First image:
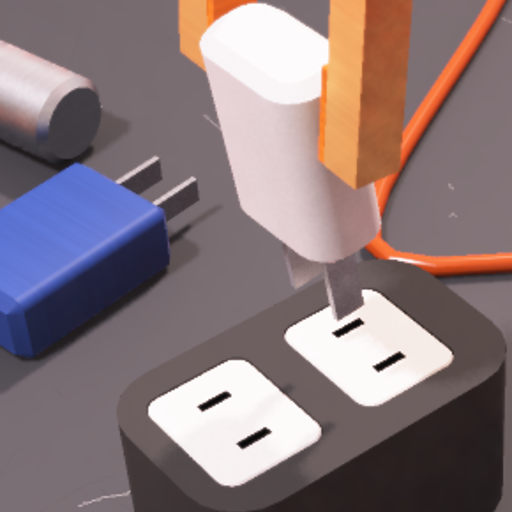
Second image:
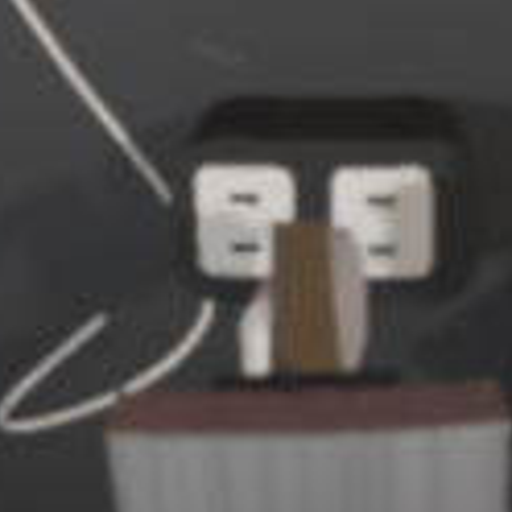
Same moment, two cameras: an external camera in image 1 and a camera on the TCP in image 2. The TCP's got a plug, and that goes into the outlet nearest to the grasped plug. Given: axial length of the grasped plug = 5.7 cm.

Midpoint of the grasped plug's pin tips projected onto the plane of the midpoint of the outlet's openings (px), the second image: (342, 226)
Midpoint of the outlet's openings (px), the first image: (368, 344)
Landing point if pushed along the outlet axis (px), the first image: (332, 366)
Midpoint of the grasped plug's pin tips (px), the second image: (340, 256)

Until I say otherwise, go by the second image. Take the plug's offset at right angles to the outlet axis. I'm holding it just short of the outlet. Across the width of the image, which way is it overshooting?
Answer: To the left.

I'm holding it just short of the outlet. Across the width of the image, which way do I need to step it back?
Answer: To the right.
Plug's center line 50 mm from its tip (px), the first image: (280, 77)
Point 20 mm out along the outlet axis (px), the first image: (364, 265)
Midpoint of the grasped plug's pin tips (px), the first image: (328, 296)
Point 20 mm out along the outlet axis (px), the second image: (382, 258)
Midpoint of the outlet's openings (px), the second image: (381, 224)

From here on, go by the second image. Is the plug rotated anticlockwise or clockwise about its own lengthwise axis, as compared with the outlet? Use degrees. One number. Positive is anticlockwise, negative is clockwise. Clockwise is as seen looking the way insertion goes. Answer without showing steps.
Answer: 0.1

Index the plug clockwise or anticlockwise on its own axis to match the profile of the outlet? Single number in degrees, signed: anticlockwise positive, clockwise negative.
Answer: -0.1
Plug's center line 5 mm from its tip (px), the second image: (336, 265)

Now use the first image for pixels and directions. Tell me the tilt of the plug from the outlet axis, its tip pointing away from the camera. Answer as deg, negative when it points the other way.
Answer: 2.3

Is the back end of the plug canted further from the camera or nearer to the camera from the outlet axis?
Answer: Nearer
